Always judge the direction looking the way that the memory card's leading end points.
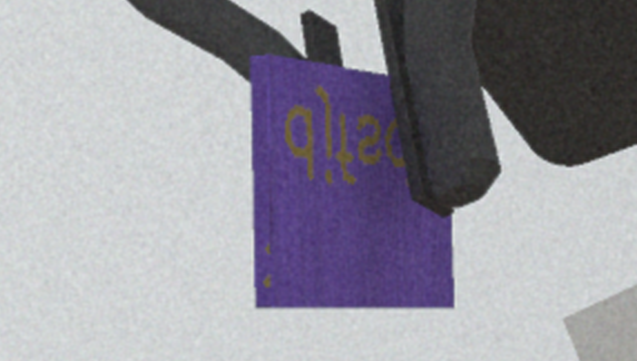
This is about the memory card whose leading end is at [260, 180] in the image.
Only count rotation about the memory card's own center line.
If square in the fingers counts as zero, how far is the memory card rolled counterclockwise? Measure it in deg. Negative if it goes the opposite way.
22
